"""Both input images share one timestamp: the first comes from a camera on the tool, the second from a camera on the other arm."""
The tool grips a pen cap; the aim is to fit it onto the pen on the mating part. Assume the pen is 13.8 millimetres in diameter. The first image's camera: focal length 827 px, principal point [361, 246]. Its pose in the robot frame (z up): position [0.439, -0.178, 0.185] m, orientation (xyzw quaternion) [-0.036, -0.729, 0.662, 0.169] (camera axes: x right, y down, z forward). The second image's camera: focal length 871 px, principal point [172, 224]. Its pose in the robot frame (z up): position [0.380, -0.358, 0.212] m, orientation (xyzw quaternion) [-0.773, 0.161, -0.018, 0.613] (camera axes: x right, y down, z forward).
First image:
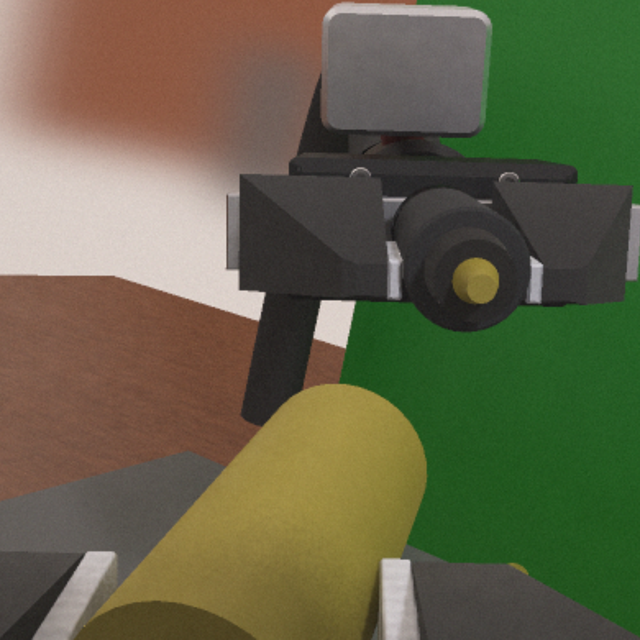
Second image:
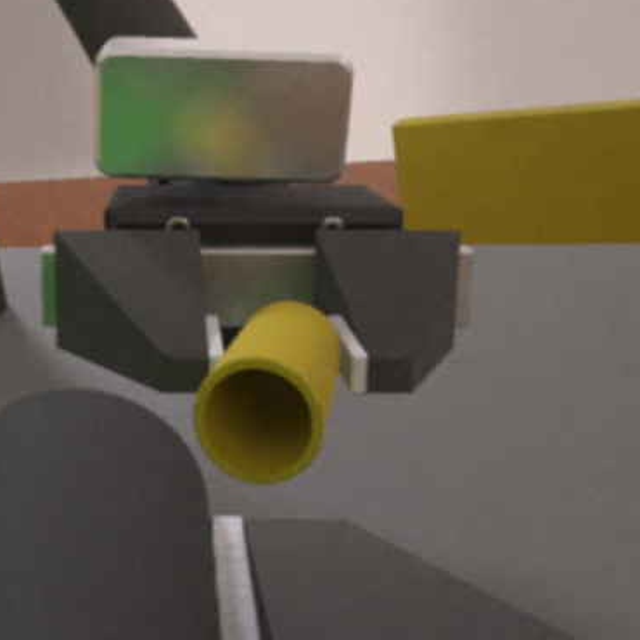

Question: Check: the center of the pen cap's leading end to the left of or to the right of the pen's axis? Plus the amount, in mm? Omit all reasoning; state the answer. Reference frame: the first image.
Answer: Left, 18.9 mm
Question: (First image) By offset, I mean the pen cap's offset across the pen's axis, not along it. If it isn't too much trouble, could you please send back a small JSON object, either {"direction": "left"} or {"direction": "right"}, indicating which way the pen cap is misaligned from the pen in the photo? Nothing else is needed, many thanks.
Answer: {"direction": "left"}
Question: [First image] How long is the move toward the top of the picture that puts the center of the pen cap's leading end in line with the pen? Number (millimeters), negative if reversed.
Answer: 12.1
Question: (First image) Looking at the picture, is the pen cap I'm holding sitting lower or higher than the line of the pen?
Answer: lower
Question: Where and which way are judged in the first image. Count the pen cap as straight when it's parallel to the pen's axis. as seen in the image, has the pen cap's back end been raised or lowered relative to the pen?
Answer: it's been lowered.
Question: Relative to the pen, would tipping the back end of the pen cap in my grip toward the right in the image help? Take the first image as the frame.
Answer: Yes
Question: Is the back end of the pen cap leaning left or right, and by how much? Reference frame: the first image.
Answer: Left, 14°
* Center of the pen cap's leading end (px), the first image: [343, 463]
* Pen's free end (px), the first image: [481, 288]
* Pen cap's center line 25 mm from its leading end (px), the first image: [256, 609]
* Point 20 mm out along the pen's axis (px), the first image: [507, 322]
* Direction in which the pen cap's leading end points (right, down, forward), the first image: [0.24, -0.19, 0.95]
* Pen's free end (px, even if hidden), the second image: [94, 430]
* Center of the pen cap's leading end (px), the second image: [257, 421]
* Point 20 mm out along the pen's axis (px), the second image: [109, 360]
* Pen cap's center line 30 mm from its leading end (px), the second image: [284, 362]
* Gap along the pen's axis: 31.9 mm
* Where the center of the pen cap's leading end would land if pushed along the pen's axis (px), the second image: [288, 554]
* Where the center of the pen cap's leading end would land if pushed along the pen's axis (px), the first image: [347, 372]
